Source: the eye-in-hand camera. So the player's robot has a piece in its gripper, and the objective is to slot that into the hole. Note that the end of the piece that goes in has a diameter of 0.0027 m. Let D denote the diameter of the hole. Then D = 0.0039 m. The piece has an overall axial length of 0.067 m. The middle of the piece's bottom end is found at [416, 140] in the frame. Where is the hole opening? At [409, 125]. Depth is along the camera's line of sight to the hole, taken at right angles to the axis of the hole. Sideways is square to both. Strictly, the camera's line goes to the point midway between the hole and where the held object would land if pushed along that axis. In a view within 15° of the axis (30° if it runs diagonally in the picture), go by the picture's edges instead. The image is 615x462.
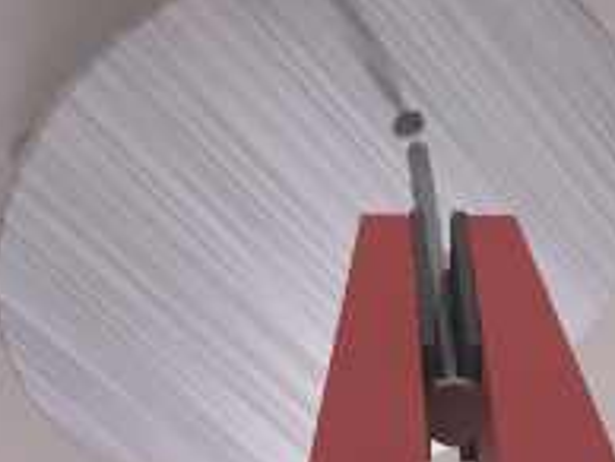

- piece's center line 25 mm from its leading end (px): [427, 219]
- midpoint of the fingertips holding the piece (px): [435, 266]
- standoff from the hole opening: 1 mm
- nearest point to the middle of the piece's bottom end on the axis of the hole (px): [412, 132]
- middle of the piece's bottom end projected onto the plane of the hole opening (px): [412, 134]
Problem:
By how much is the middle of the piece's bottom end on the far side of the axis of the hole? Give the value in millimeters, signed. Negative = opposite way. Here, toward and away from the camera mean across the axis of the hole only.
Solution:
2
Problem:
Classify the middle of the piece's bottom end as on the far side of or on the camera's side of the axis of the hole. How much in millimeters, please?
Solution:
2 mm to the far side
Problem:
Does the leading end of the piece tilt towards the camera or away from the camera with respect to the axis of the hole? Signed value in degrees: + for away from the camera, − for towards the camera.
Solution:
21
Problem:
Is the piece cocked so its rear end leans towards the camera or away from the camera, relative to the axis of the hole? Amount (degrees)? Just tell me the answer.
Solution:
21° towards
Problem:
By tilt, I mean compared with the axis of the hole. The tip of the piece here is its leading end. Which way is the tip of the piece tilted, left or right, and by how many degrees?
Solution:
Right, 8 degrees
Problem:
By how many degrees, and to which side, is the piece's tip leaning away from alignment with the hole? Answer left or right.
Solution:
8 degrees, right
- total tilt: 22°
